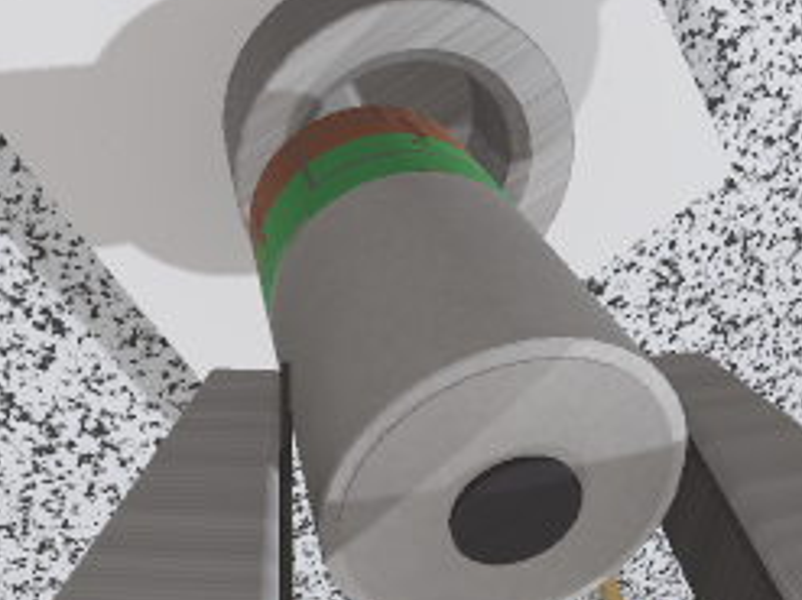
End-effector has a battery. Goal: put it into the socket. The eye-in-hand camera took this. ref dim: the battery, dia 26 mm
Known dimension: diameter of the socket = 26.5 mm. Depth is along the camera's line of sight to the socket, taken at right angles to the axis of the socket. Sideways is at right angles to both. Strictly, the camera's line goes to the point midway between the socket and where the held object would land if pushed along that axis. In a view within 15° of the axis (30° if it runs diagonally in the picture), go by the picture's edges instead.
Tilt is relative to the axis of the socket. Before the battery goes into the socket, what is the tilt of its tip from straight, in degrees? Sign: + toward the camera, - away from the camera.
-2°
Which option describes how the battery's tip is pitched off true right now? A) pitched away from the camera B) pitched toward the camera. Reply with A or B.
A
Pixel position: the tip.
[366, 216]
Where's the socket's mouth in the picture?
[412, 171]
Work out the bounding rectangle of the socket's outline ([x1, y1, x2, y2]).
[303, 65, 516, 268]
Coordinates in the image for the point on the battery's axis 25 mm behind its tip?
[422, 327]
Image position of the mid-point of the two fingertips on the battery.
[460, 400]
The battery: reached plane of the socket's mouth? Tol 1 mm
No
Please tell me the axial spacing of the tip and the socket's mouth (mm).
9 mm
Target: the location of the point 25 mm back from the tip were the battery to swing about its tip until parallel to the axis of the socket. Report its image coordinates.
[425, 337]
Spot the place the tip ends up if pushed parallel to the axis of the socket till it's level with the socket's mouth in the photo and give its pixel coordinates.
[350, 184]
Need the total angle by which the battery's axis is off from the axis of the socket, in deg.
3°
